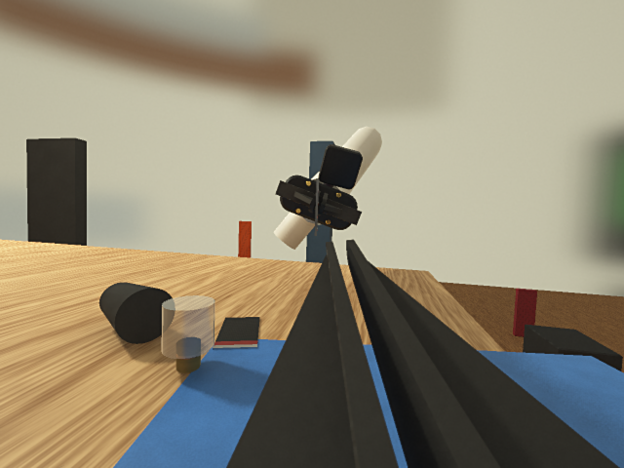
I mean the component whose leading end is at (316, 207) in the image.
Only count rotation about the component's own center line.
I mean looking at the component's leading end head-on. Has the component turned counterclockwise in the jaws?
yes
